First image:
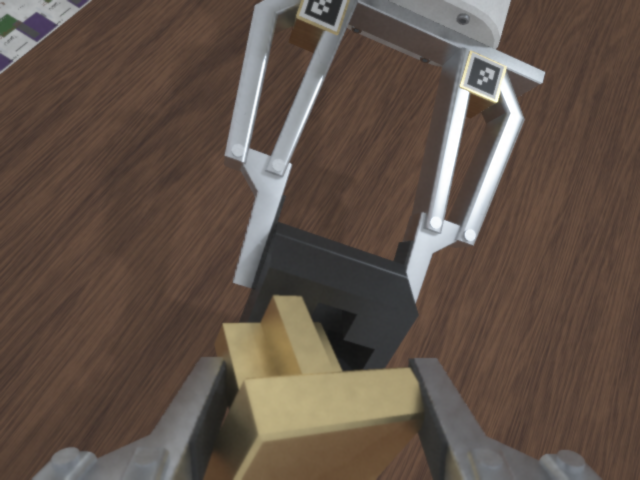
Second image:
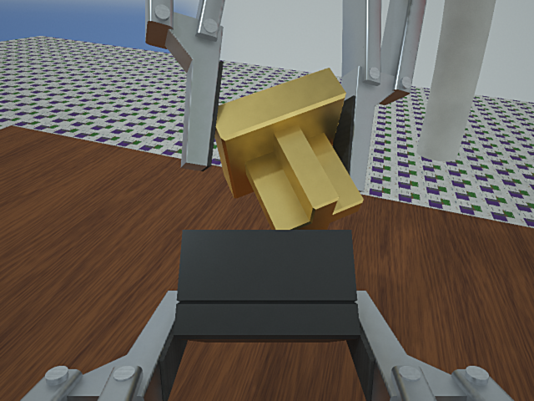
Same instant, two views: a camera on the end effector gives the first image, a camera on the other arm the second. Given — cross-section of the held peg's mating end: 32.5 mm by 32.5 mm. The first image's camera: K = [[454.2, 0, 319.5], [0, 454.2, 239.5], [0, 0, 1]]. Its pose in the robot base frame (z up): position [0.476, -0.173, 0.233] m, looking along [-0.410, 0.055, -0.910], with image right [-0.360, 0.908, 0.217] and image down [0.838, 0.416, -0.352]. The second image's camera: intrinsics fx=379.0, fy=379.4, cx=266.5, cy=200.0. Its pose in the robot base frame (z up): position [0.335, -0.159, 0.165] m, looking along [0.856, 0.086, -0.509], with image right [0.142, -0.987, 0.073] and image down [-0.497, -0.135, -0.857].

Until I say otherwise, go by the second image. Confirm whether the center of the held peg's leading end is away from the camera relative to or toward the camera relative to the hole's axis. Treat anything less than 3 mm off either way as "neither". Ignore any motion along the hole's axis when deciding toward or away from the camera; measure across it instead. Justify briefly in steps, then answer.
The second image: leading end at (321, 223), hole at (267, 250)
The first image: leading end at (269, 331), hole at (317, 348)
Let g be the gap along the axis, d the offset away from the second image's camera, and s the offset to the right in the second image
s ≈ 19.6 mm
In the second image it looks 9.5 mm out along the axis: 0.97 g - 0.24 d + 0.02 s = 9.5
In the first image it looks -4.9 mm out along the axis: 0.69 g + 0.66 d - 0.3 s = -4.9
Solving: g = 7.8 mm, d = -6.6 mm
=> Toward

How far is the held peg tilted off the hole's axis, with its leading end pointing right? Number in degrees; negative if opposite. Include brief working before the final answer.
Leading end at (321, 223)
30 mm back along its center line: (285, 156)
If it were straight, that would be at (317, 147)
The difference has a component of 31.3 px left
At about 2.63 px/mm, that's 31.3 / 2.63 = 11.9 mm
Its tail end leans asin(11.9 / 30) = 23° that way, so its leading end points right
=> 23

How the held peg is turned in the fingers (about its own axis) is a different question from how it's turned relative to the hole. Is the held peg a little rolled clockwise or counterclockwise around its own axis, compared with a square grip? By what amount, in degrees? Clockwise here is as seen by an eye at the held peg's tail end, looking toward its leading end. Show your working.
Across its leading end, its midline runs from (280, 239) to (360, 207)
Square in the fingers, that would run from (284, 232) to (353, 215)
So it's rolled about 23° clockwise
=> 23° clockwise

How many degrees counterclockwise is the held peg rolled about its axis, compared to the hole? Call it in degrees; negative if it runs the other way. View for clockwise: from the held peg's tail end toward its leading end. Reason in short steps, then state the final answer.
Across its leading end, its midline runs from (280, 239) to (360, 207)
Matched to the hole, that would run from (280, 239) to (360, 207)
So it's rolled about 0°
=> 0

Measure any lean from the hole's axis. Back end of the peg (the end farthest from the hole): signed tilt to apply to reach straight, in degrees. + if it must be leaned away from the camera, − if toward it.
-2°

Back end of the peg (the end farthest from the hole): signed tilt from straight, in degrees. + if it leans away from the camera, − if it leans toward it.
2°

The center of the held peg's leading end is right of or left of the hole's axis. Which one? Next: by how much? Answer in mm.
19.6 mm right

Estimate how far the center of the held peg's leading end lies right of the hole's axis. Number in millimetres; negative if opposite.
19.6
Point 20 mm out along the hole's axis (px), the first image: (316, 394)
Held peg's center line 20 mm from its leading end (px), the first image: (287, 386)
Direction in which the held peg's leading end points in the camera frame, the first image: [-0.34, -0.63, 0.69]
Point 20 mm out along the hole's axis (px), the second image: (267, 199)
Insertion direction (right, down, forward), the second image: [0.00, 0.93, -0.37]
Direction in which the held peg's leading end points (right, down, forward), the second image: [0.39, 0.83, -0.40]
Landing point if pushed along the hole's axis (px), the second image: (322, 244)
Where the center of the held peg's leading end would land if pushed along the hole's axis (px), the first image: (271, 315)
